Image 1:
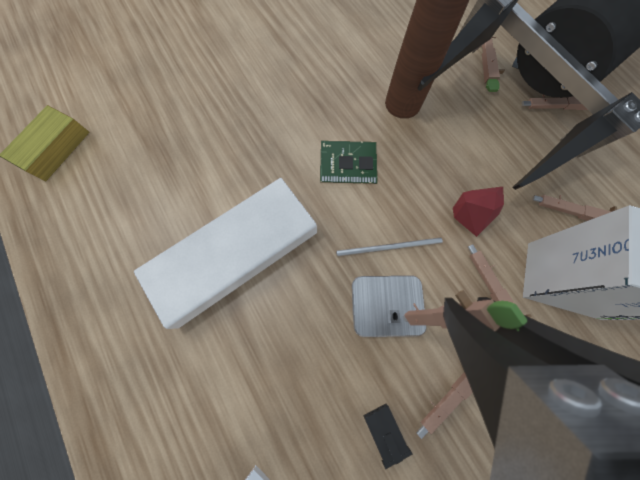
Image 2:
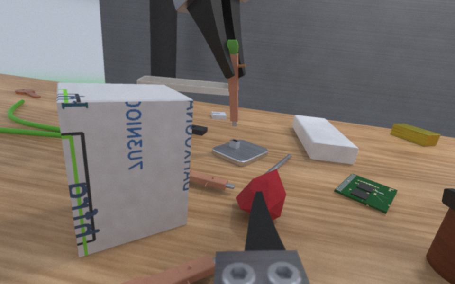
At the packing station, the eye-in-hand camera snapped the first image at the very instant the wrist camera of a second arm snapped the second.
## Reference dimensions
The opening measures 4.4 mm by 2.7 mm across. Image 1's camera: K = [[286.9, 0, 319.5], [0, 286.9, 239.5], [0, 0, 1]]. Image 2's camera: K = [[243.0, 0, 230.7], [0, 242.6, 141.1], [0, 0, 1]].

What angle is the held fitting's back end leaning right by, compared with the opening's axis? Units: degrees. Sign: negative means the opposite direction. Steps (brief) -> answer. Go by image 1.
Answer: Leading end at [405, 318]
50 mm back along its center line: [472, 315]
If it were straight, that would be at [444, 316]
The difference has a component of 29.3 px right
At about 2.73 px/mm, that's 29.3 / 2.73 = 10.7 mm
Its back end leans asin(10.7 / 50) = 12° that way, so its leading end points left
Answer: 12

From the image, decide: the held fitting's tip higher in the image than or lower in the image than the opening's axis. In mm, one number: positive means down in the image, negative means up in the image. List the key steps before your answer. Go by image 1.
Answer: Leading end at [405, 318], opening at [395, 316]
Gap along the axis ≈ 13.6 mm
Pushed straight in, it lands at [398, 318]
Its miss has a component of 2.2 px down in the image
Scale that way ≈ 1.79 px/mm
Offset = 2.2 / 1.79 = 1.2 mm
Answer: 1.2

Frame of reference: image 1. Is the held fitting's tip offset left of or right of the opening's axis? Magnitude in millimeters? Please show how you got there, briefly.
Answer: Leading end at [405, 318], opening at [395, 316]
Gap along the axis ≈ 13.6 mm
Pushed straight in, it lands at [398, 318]
Its miss has a component of 3.1 px right
Scale that way ≈ 1.73 px/mm
Offset = 3.1 / 1.73 = 1.8 mm
Answer: 1.8 mm right

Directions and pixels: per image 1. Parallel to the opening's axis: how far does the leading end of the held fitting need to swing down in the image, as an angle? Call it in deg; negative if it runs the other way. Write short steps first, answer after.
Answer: Leading end at [405, 318]
50 mm back along its center line: [472, 315]
If it were straight, that would be at [444, 316]
The difference has a component of 1.0 px up in the image
At about 2.84 px/mm, that's 1.0 / 2.84 = 0.4 mm
Its back end leans asin(0.4 / 50) = 0° that way
Answer: 0

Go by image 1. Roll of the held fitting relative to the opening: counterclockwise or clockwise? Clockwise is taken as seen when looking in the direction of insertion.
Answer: counterclockwise
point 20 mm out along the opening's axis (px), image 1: [405, 315]
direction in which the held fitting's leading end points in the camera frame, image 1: [-0.21, 0.27, 0.94]
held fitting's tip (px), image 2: [234, 126]
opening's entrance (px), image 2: [235, 140]
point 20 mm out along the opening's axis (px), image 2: [237, 119]
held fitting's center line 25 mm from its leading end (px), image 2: [233, 98]
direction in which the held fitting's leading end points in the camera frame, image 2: [0.03, 0.86, 0.50]
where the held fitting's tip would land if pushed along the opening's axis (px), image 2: [232, 140]

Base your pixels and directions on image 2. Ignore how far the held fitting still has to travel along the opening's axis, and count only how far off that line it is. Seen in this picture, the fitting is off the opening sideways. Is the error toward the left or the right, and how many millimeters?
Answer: Toward the left, 2.1 mm

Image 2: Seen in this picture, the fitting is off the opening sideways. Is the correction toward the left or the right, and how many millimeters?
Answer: Toward the right, 2.1 mm
